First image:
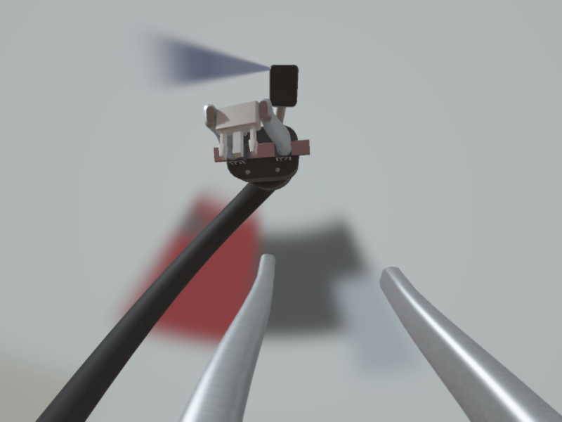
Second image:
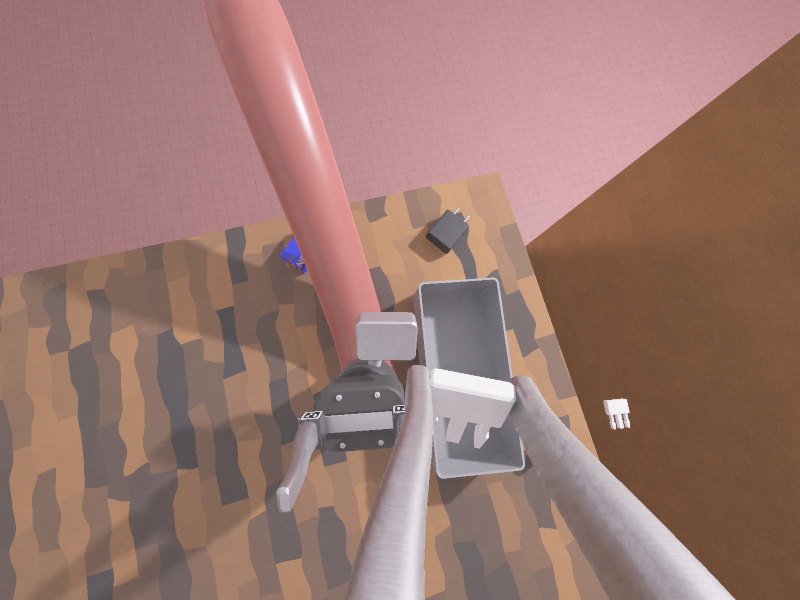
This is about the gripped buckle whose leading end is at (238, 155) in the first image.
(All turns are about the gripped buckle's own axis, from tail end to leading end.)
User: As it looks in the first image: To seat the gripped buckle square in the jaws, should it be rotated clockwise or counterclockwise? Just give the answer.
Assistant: Clockwise
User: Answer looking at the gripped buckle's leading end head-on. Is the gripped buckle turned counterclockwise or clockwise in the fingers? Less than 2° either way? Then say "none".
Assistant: Counterclockwise
